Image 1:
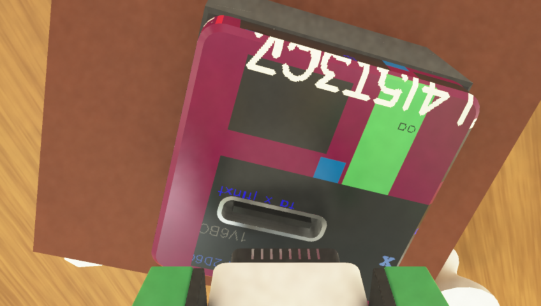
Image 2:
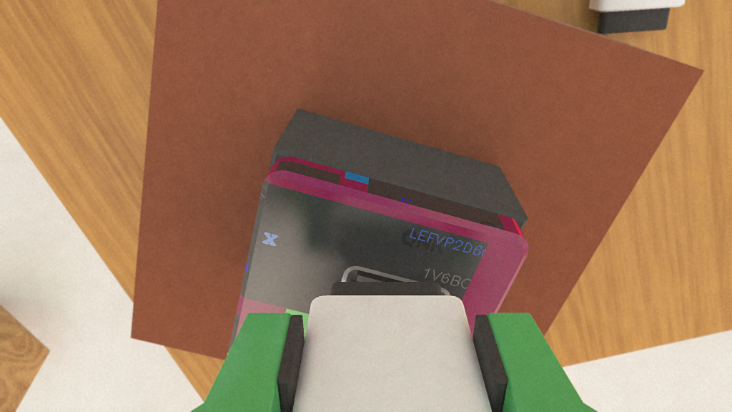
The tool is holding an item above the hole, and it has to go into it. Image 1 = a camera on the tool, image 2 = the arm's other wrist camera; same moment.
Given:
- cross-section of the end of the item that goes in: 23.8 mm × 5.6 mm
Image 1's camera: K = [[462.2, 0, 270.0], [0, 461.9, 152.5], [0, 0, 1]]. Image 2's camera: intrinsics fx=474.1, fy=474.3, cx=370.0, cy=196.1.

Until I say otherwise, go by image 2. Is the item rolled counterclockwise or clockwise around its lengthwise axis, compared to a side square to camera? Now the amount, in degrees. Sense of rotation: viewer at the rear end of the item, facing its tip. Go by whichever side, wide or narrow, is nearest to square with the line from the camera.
Clockwise, 3°
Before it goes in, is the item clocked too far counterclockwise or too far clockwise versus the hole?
counterclockwise
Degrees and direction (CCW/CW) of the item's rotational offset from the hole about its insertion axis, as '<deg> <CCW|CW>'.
16 CCW
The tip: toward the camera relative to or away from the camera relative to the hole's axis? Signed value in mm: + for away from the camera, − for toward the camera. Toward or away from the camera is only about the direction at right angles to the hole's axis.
-5.3
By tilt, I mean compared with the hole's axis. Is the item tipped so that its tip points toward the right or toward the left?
Its tip points toward the left.
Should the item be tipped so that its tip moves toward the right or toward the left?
Its tip should move toward the right.
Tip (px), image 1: (284, 257)
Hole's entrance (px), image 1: (272, 219)
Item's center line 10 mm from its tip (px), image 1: (286, 289)
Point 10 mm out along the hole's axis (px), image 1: (274, 246)
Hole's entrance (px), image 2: (396, 290)
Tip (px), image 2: (385, 291)
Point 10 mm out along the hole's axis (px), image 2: (396, 318)
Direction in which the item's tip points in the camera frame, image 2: [0.00, -0.45, 0.89]
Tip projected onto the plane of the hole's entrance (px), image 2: (385, 271)
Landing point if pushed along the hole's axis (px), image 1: (283, 237)
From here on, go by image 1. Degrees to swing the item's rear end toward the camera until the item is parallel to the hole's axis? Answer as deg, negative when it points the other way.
-1
